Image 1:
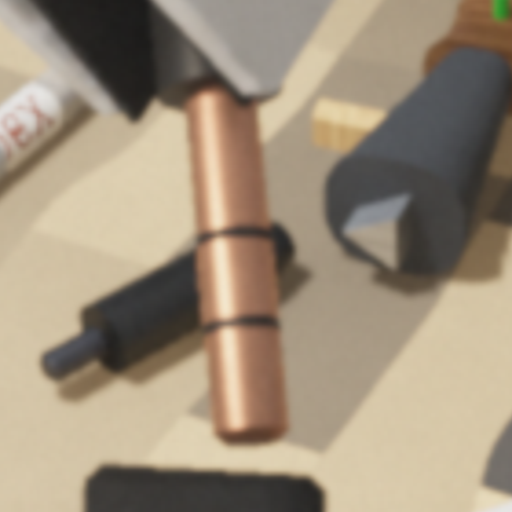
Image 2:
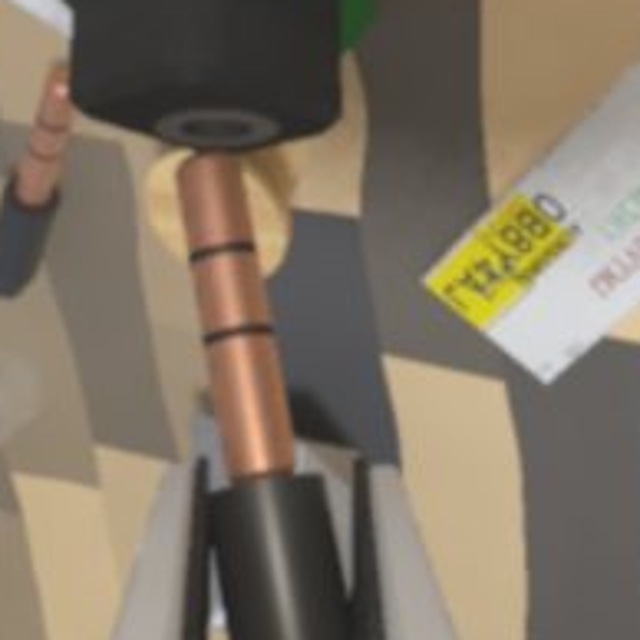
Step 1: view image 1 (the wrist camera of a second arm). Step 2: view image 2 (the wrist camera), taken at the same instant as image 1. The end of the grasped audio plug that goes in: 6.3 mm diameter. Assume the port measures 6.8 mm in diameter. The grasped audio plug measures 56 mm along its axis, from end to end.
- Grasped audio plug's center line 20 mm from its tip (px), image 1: (230, 206)
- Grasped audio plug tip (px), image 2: (205, 157)
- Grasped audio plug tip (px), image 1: (252, 444)
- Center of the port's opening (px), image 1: (224, 469)
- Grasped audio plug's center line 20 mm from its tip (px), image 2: (243, 371)
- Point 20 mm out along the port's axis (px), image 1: (237, 223)
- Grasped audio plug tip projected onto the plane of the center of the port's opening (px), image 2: (206, 134)
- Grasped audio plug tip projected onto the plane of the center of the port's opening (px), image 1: (251, 471)
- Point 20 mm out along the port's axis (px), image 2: (213, 346)
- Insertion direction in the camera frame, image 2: [0.01, -0.95, 0.32]
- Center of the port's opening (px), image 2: (216, 128)

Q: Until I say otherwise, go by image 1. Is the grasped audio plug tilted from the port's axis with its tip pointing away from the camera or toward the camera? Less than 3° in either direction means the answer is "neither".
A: Toward

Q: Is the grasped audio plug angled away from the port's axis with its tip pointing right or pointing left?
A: Right

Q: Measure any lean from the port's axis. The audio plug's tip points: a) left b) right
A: b

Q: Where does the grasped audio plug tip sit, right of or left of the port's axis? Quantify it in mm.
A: Right, 2 mm

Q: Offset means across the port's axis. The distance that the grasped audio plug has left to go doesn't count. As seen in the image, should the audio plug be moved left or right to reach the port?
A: Left

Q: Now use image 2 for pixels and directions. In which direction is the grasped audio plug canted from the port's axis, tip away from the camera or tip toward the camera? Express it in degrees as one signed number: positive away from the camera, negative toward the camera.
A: 1

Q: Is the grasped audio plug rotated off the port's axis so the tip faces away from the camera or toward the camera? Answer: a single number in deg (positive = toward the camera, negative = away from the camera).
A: -1
